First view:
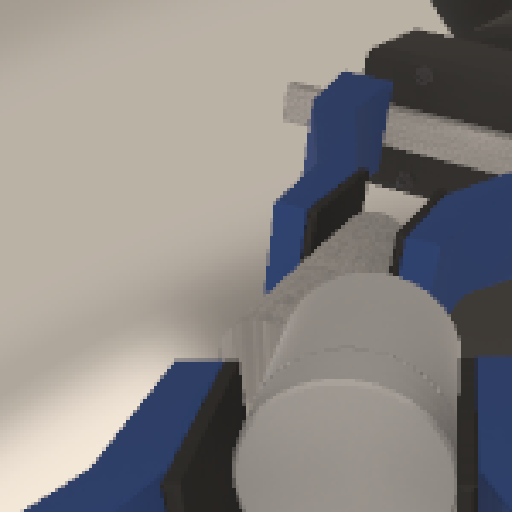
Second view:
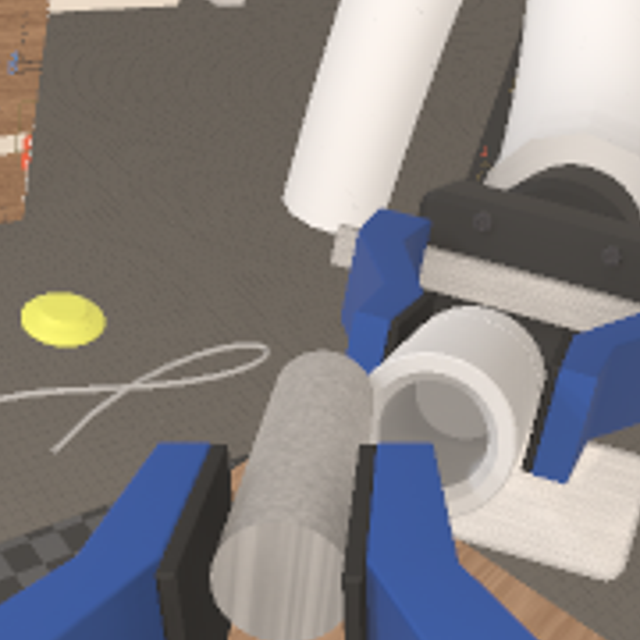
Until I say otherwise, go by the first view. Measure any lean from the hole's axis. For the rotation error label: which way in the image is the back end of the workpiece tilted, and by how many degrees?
Right, 13°
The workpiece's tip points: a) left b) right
a
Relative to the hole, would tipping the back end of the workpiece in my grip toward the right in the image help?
No
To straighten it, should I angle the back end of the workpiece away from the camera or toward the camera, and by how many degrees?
Away from the camera, 7 degrees
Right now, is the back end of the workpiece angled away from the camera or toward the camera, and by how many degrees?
Toward the camera, 7 degrees
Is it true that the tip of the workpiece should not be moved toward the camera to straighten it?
No
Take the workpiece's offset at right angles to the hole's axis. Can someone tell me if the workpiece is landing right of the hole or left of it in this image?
It's landing left of it.
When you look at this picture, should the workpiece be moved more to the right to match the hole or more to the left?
right
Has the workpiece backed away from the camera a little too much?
Yes
